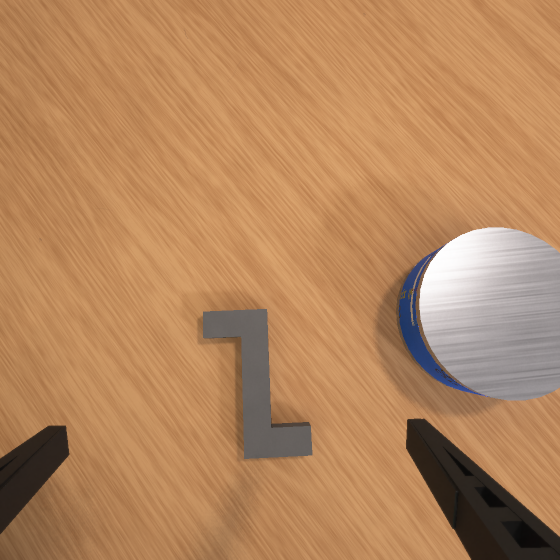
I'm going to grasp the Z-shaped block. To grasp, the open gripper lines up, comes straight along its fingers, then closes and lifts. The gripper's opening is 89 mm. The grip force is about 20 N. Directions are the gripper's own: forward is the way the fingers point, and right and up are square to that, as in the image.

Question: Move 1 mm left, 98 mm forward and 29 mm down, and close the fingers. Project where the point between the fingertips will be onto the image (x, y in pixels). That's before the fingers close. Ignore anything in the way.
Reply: (256, 379)

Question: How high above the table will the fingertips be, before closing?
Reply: 8 mm

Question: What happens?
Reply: It's held firmly, and lifts cleanly.
